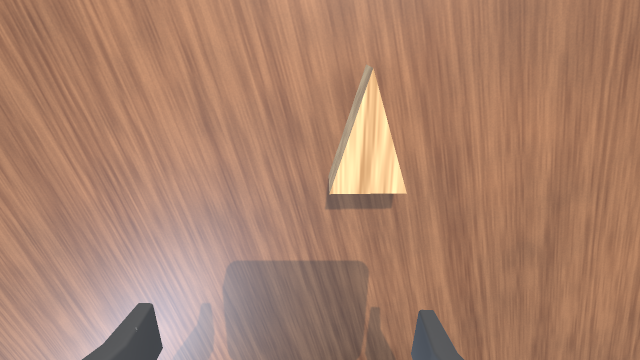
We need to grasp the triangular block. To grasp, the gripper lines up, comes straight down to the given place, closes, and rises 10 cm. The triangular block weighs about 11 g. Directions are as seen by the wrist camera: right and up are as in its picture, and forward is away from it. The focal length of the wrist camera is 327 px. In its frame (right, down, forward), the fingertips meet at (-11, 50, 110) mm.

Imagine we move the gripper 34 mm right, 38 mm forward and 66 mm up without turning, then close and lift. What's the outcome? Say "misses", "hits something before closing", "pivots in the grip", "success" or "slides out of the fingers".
success

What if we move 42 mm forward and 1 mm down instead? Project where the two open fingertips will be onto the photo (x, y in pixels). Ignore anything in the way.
(202, 288) and (388, 292)

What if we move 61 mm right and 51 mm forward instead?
(333, 280) and (508, 284)
